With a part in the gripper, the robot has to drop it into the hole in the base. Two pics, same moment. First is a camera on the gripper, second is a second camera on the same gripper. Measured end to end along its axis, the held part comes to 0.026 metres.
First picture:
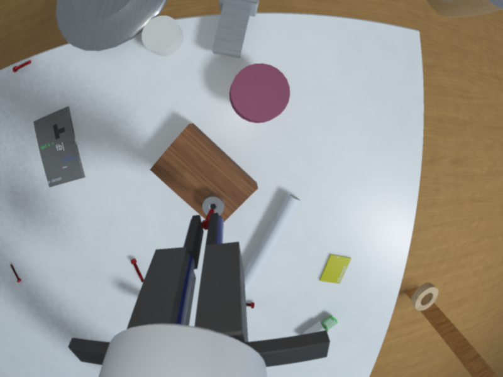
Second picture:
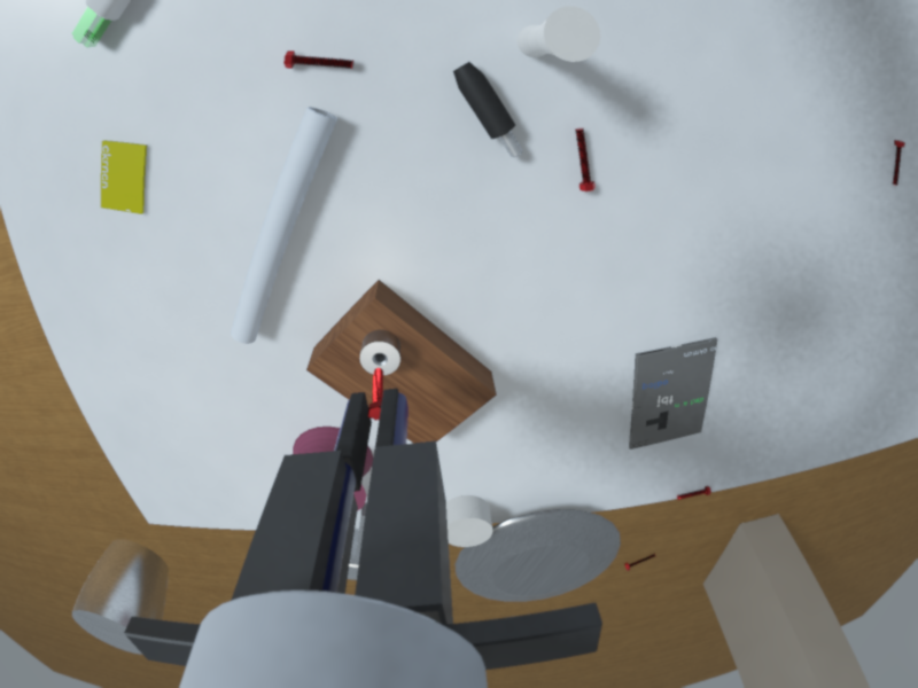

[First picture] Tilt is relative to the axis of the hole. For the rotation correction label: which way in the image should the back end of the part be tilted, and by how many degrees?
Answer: Right, 2°
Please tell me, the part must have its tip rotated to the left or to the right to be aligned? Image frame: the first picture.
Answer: To the left.
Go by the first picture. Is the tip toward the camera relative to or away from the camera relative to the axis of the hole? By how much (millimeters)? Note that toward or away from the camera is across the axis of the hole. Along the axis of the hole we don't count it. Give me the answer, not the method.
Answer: away, 0.1 mm
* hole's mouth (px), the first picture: (213, 207)
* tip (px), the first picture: (211, 211)
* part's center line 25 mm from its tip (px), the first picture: (206, 224)
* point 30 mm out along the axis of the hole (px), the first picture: (208, 222)
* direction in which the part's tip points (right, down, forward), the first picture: [0.00, -0.27, 0.96]
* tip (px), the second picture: (378, 371)
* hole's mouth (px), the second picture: (379, 359)
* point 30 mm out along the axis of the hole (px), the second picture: (374, 405)
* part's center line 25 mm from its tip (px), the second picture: (377, 411)
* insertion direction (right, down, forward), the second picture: [-0.07, -0.53, 0.84]
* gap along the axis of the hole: 8.7 mm
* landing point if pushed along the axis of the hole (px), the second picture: (380, 358)
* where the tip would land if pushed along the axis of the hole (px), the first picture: (212, 207)
